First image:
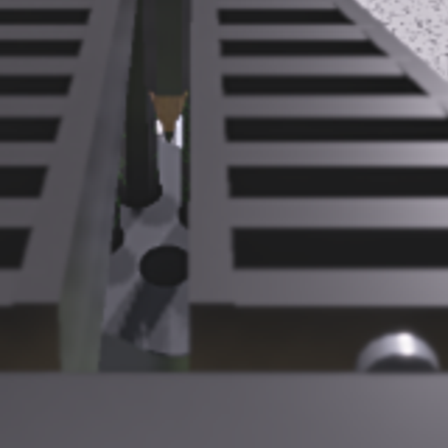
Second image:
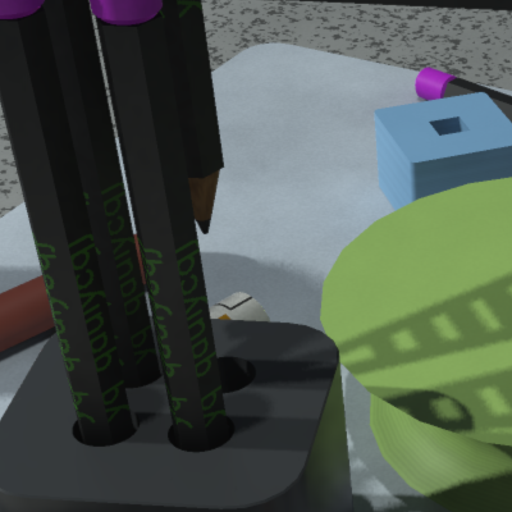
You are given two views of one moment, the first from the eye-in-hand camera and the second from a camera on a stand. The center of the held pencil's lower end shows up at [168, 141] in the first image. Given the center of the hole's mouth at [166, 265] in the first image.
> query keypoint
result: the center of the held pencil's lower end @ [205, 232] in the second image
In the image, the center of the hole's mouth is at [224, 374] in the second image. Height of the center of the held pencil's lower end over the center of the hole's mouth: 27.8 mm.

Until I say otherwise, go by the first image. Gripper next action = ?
Shift the held pencil 1 mm to the far side. Then guide it straight in.
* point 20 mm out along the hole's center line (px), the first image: [165, 175]
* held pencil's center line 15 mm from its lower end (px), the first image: [168, 69]
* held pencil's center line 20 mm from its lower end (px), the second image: [188, 118]
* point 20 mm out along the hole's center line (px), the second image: [208, 276]
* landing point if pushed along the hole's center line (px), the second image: [227, 372]
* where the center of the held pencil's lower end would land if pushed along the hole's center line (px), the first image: [169, 267]
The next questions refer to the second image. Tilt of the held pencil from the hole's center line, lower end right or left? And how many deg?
0°
